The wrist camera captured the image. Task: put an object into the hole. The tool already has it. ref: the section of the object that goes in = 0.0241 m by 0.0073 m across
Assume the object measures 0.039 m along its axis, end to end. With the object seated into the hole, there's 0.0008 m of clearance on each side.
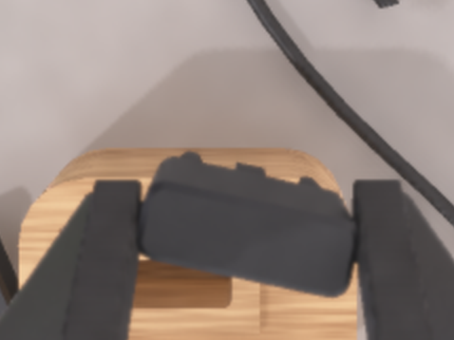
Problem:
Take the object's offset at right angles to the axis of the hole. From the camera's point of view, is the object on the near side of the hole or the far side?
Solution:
The near side.

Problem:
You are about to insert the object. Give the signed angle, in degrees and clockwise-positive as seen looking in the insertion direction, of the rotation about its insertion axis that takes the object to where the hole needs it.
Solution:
-12°

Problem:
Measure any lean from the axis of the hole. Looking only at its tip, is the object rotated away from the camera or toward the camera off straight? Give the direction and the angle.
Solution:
Away from the camera, 3°

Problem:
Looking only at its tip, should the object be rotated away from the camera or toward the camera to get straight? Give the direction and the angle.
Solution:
Toward the camera, 3°

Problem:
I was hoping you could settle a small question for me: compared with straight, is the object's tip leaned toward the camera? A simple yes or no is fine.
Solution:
No

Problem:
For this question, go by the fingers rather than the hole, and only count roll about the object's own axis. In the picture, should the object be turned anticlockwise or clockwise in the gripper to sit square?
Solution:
anticlockwise

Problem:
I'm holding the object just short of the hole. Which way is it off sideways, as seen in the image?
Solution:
Right.

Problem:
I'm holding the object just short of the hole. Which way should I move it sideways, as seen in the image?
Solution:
Left.
